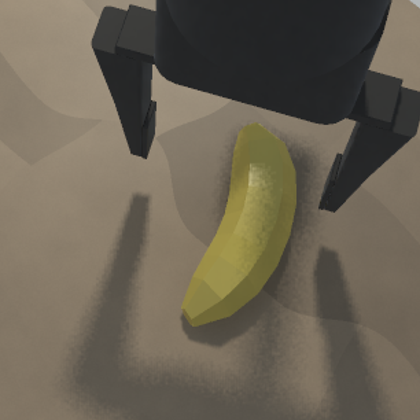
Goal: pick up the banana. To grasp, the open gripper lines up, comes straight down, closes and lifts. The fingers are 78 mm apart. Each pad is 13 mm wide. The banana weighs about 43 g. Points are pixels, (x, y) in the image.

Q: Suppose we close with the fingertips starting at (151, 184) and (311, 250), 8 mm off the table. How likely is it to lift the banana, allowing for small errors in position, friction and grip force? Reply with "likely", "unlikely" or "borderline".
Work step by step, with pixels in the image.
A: Way in: clear.
The fingers overlap it by 18 mm from their tips.
Width at the pads: 31 mm
Once gripped, the pads press on it about 5° from head-on.
Weight: about 43 g
Center of mass: (249, 223), 3 mm horizontally from the middle of where it's gripped
The pads can hold that.
Answer: likely
